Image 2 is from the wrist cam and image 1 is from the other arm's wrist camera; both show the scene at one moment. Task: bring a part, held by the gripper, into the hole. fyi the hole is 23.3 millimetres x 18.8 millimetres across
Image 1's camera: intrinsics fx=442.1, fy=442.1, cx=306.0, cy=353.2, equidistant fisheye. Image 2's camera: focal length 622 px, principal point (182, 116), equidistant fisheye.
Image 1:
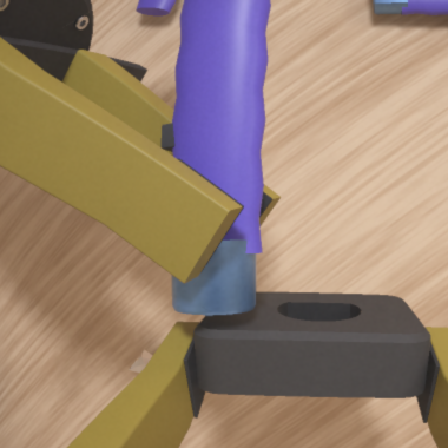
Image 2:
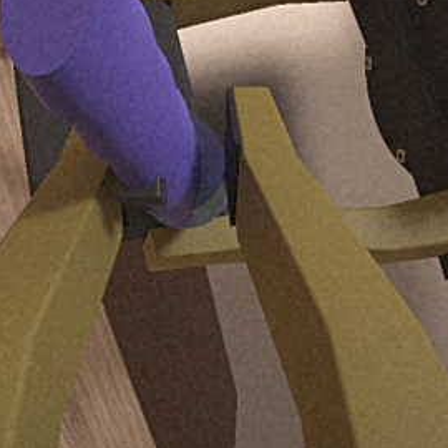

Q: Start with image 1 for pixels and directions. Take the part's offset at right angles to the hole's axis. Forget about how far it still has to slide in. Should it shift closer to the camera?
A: No

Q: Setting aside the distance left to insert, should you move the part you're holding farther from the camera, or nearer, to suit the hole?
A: Farther

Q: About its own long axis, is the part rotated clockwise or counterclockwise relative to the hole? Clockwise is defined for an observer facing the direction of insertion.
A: Clockwise

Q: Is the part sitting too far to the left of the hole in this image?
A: Yes

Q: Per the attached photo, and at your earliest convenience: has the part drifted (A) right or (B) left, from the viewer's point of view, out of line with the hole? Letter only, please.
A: B

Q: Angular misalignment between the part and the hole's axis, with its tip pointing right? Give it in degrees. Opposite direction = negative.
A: -1.0

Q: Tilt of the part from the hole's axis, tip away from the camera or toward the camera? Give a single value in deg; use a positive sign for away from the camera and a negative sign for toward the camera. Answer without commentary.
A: -6.0

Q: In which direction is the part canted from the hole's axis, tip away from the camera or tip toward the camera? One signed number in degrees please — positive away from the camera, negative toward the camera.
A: -6.0

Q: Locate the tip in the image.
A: (214, 308)

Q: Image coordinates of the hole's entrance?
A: (319, 309)

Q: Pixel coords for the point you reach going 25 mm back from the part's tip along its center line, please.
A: (214, 205)

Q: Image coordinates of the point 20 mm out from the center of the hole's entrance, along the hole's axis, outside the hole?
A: (321, 236)

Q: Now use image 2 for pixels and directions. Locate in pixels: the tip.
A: (186, 184)

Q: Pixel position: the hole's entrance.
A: (103, 101)

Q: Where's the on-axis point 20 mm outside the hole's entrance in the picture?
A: (87, 65)

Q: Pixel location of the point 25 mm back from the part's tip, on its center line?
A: (164, 151)

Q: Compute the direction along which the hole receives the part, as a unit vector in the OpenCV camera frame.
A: [0.06, 0.36, 0.93]

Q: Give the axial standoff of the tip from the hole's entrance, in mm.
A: 3.9 mm

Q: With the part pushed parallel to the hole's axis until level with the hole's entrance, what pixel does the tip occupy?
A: (187, 188)

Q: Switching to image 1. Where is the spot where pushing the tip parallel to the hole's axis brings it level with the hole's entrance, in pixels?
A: (214, 323)

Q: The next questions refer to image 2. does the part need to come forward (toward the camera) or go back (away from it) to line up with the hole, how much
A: back, 27.4 mm

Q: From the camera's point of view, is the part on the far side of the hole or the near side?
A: The near side
